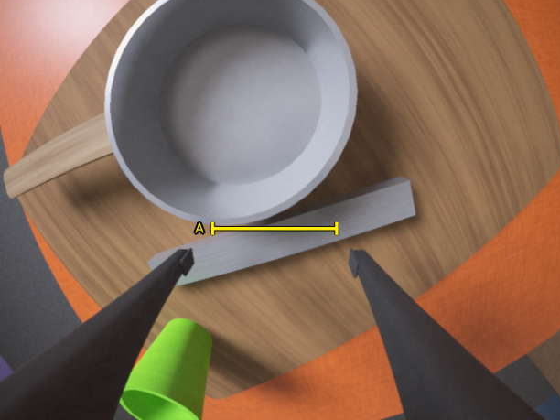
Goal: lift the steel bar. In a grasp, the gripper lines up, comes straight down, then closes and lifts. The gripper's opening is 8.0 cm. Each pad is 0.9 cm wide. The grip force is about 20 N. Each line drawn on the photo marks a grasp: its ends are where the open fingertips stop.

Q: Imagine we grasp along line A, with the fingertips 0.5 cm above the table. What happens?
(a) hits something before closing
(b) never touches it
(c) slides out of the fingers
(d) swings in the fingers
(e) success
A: a
